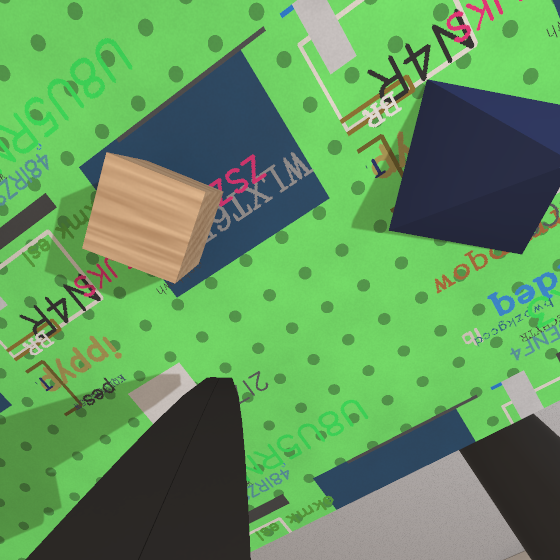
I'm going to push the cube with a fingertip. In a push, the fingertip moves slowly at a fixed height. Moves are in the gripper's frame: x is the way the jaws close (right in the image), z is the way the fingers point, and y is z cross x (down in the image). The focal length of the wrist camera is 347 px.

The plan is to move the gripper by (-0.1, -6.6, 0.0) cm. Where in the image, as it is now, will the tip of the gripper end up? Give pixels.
(207, 195)

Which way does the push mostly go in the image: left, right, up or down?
up

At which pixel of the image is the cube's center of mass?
(159, 217)

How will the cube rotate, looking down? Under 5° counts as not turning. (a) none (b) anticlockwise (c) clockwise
b

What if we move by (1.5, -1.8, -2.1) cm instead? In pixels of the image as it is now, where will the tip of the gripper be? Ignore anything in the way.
(254, 367)

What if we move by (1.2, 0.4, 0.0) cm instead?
(252, 392)

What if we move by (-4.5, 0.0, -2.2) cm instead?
(60, 418)
